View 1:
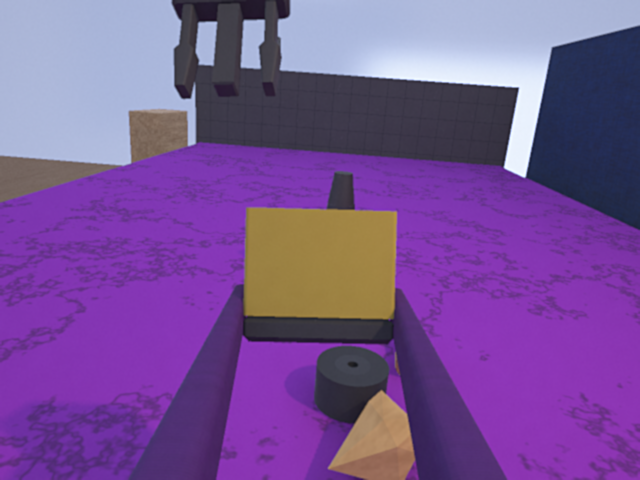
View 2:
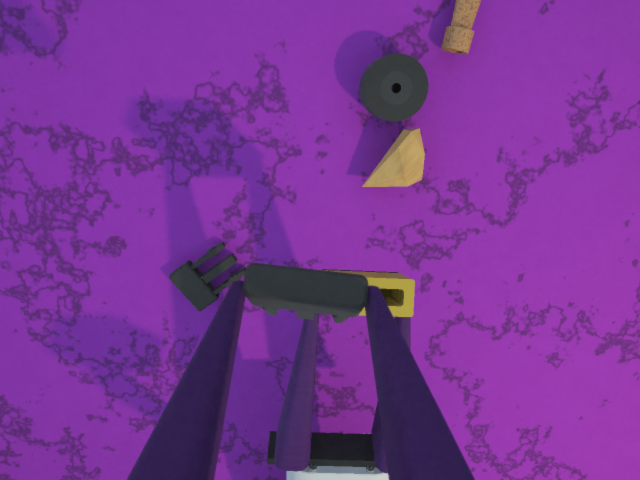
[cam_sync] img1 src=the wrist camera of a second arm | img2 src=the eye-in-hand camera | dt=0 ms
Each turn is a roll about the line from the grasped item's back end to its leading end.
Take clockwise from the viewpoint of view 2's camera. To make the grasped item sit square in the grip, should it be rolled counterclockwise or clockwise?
Counterclockwise
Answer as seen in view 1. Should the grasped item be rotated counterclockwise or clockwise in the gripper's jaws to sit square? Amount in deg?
Clockwise, 5°
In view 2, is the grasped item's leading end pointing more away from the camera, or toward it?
Away
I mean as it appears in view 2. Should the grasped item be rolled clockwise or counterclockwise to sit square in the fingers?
Counterclockwise
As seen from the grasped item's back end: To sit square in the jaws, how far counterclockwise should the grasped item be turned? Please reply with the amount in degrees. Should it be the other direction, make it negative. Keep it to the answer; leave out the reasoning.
5
